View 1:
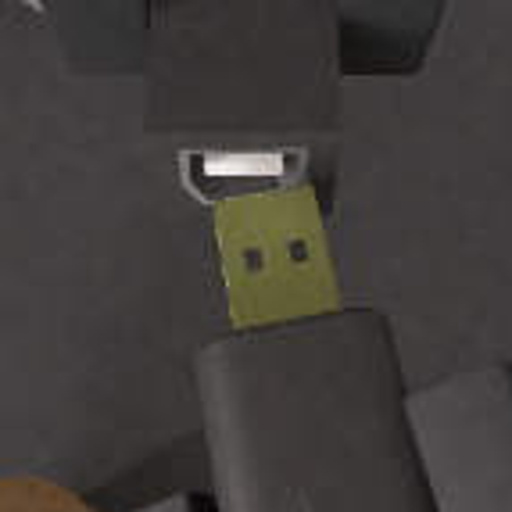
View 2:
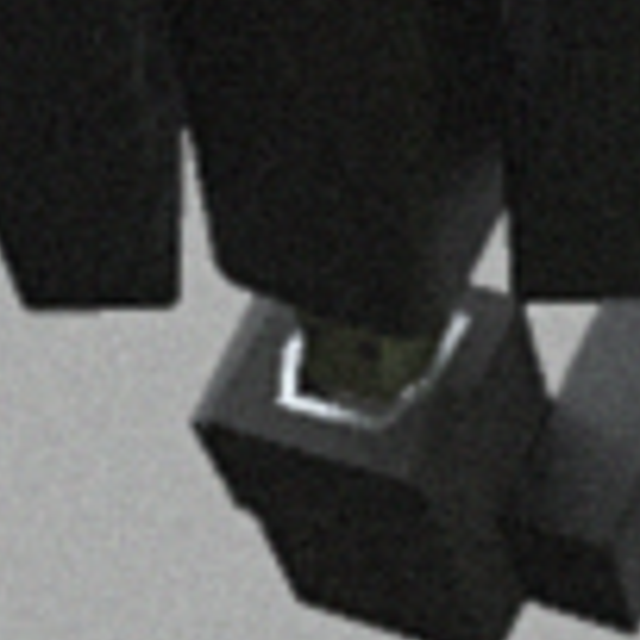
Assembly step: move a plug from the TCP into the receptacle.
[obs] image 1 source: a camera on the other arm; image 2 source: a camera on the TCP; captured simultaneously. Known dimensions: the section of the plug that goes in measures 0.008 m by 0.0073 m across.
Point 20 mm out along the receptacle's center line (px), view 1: [242, 420]
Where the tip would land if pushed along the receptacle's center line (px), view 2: [381, 373]
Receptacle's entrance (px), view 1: [243, 177]
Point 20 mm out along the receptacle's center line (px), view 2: [284, 152]
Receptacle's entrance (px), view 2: [363, 357]
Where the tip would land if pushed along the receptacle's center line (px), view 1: [263, 181]
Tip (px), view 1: [263, 212]
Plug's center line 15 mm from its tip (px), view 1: [299, 389]
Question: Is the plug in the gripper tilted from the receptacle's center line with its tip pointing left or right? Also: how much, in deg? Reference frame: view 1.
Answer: 10° left
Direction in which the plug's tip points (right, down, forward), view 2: [0.04, 0.61, 0.79]
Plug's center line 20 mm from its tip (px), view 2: [352, 143]
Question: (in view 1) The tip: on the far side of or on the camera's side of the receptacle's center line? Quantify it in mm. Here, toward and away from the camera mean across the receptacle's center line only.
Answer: 1 mm to the far side
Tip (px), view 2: [371, 346]
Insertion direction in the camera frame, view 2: [0.21, 0.63, 0.75]
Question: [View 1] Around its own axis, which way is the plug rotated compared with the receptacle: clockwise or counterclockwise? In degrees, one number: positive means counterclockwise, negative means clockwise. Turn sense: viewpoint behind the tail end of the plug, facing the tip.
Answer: 2
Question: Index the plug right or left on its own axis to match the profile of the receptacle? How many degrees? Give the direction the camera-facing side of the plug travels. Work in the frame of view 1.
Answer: 2° right
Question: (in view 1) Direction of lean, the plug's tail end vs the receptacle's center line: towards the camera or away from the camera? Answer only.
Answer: Towards
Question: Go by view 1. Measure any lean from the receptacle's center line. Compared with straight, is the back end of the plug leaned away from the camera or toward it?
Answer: Toward the camera
